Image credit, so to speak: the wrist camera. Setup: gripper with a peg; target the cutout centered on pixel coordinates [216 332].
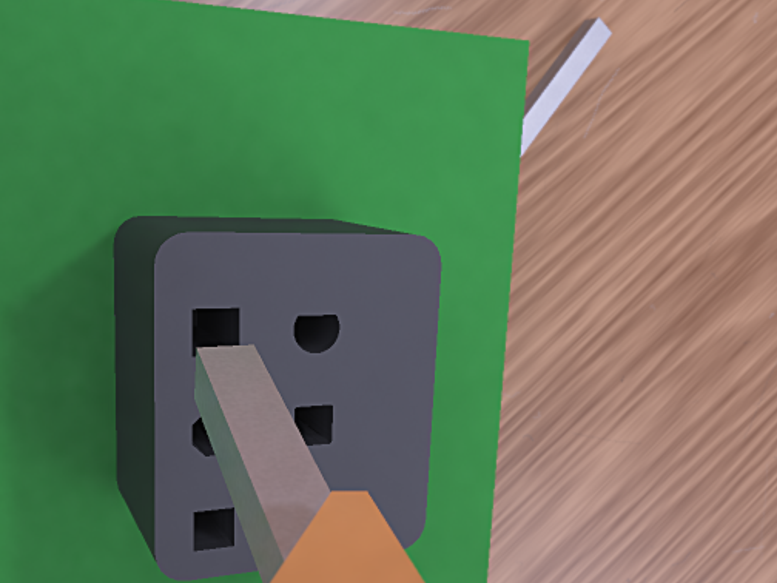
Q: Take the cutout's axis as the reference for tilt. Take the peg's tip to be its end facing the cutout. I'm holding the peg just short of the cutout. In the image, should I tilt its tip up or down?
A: Down
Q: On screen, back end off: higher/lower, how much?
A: Lower, 16°
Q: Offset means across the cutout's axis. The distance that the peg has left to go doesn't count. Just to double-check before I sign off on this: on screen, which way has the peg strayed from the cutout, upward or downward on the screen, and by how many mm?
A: Upward, 1.2 mm
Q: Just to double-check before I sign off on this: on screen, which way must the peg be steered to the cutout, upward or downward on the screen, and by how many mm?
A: Downward, 1.2 mm
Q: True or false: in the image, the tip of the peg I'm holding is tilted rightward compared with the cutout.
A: True
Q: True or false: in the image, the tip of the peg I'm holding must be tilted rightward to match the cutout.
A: False
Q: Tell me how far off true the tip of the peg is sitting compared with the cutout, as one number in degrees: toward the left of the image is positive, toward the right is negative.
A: -3°
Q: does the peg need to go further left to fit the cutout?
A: no
